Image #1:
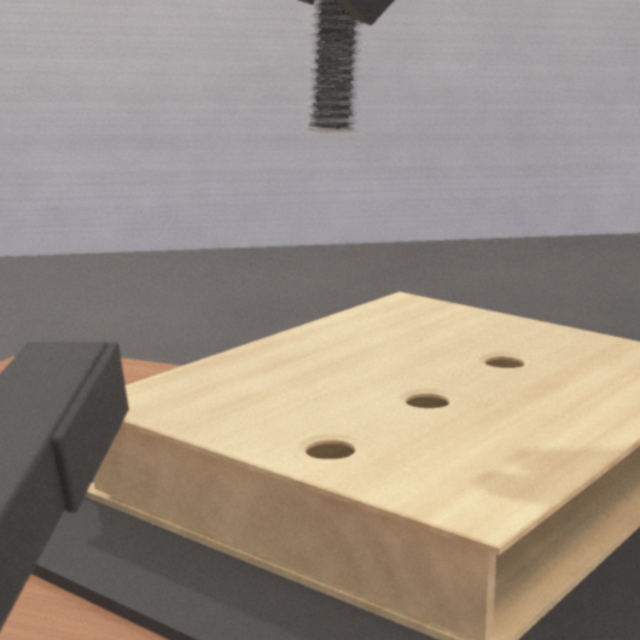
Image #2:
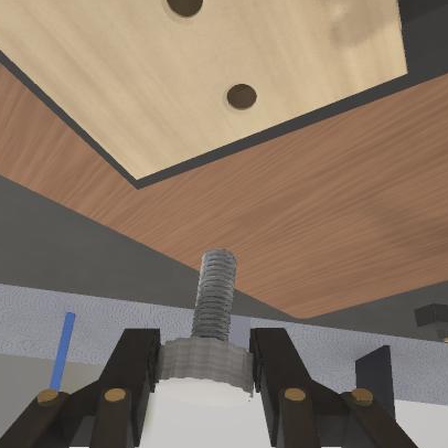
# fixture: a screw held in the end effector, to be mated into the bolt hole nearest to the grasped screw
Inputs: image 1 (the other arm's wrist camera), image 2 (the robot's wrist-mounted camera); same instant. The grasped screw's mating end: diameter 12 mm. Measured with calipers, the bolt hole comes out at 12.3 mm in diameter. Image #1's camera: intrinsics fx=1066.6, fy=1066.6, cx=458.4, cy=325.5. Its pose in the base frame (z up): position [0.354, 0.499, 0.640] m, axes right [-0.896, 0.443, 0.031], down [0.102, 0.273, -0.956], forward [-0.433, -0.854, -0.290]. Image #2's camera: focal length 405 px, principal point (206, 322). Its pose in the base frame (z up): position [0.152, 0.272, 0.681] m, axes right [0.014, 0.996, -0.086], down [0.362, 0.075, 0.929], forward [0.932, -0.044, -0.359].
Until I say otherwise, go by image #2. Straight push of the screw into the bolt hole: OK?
Not yet. Tilt the screw's rear end 2 deg right and 4 deg farther from the camera, pivoting on its leading end. Move the screw 3 mm right and 2 mm farther from the camera. Then guide it straight in.
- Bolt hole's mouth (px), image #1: (330, 446)
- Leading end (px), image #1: (331, 131)
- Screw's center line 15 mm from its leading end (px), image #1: (335, 63)
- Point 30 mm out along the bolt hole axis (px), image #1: (330, 328)
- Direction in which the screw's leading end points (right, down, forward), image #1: [-0.08, 0.97, 0.23]
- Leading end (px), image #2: (219, 258)
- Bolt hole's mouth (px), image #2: (241, 99)
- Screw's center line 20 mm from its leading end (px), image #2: (213, 310)
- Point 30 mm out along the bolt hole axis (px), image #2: (237, 157)
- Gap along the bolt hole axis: 75 mm
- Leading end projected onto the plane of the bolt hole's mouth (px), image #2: (233, 95)
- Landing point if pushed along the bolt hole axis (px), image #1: (332, 440)
